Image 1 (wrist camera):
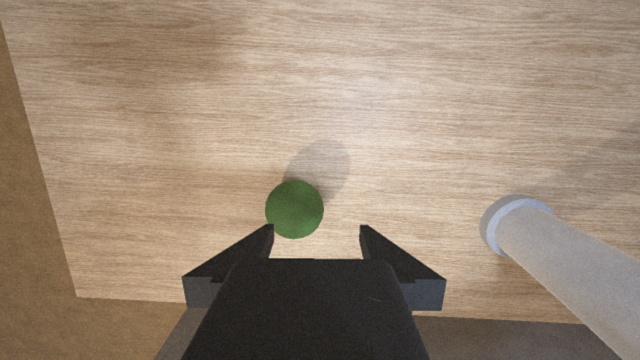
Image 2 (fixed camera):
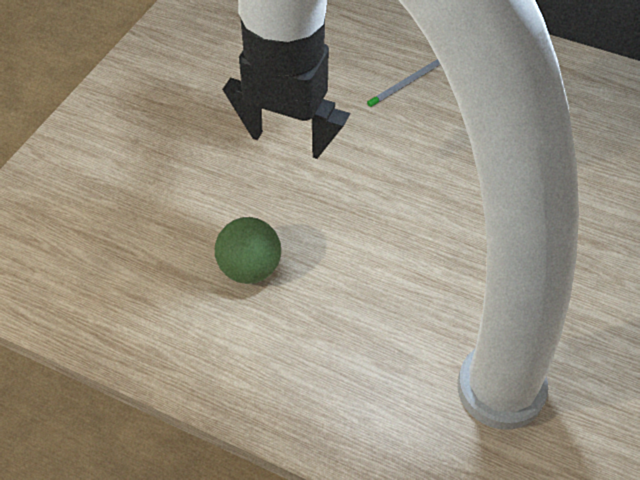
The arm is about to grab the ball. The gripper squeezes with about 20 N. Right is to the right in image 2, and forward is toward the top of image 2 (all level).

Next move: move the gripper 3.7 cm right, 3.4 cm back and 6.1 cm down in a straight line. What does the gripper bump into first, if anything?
Nothing
